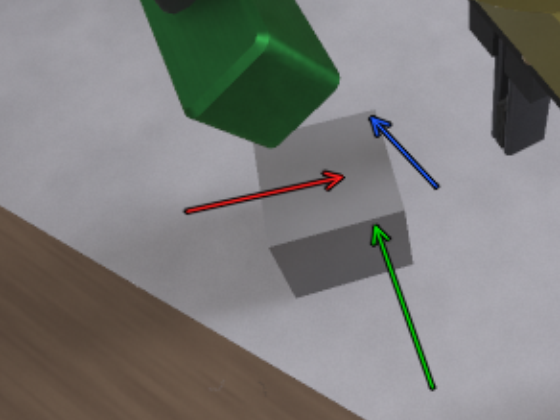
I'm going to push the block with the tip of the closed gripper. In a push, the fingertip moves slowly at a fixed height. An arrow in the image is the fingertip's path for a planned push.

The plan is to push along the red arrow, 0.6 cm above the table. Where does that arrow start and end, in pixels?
From [186, 211] to [341, 177]

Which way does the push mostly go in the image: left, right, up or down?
right

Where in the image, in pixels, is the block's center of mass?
[335, 203]

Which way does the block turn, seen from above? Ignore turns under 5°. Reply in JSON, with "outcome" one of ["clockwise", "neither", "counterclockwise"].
{"outcome": "clockwise"}
